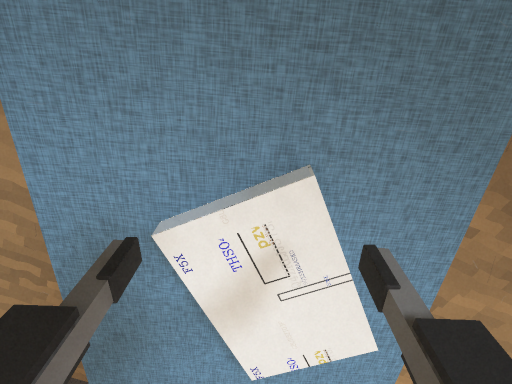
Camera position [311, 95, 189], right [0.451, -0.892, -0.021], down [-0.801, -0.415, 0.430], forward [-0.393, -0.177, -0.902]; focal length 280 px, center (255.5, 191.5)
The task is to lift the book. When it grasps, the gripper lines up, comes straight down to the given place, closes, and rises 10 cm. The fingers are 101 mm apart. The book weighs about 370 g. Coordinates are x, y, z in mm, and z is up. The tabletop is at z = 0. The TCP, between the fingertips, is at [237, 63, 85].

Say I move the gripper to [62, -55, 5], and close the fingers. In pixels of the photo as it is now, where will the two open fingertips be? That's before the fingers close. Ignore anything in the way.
[231, 365] and [328, 368]

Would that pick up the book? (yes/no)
no

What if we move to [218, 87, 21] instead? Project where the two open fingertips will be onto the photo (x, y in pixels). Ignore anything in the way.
[135, 197] and [284, 202]

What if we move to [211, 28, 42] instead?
[206, 257] and [359, 262]

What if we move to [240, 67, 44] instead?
[162, 199] and [334, 204]
